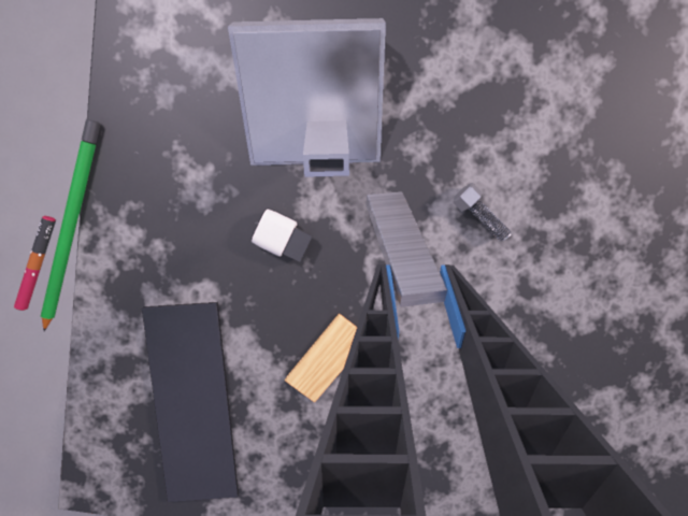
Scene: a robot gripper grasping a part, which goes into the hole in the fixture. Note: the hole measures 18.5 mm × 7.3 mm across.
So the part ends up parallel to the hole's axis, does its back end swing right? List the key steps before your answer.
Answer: Tip at (384, 199)
50 mm back along its center line: (412, 270)
If it were straight, that would be at (397, 262)
The difference has a component of 15.6 px right
At about 2.5 px/mm, that's 15.6 / 2.5 = 6.2 mm
Its back end leans asin(6.2 / 50) = 7° that way, so its tip points left
So: No

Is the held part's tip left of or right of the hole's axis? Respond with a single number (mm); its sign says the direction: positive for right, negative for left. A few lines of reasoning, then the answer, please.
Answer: Tip at (384, 199), hole at (326, 165)
Gap along the axis ≈ 23.2 mm
Pushed straight in, it lands at (379, 177)
Its miss has a component of 52.0 px right
Scale that way ≈ 1.88 px/mm
Offset = 52.0 / 1.88 = 27.7 mm
So: 27.7

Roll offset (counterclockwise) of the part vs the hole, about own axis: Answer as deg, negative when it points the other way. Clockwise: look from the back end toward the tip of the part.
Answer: -1

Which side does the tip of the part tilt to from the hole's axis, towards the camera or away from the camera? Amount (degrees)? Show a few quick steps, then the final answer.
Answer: Tip at (384, 199)
50 mm back along its center line: (412, 270)
If it were straight, that would be at (397, 262)
The difference has a component of 11.6 px away from the camera
At about 1.92 px/mm, that's 11.6 / 1.92 = 6.0 mm
Its back end leans asin(6.0 / 50) = 7° that way, so its tip points towards the camera
So: Towards, 7°

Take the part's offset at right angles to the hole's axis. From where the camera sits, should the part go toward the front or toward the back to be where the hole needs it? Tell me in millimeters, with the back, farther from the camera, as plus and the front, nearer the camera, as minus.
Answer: -10.4 mm

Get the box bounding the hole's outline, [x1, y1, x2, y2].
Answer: [308, 158, 344, 172]

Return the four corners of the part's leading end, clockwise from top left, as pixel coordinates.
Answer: (366, 194), (402, 191), (401, 203), (365, 206)

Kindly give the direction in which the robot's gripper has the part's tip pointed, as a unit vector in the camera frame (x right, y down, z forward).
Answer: [-0.16, -0.68, 0.72]

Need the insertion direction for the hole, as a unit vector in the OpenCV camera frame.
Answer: [-0.02, -0.61, 0.79]
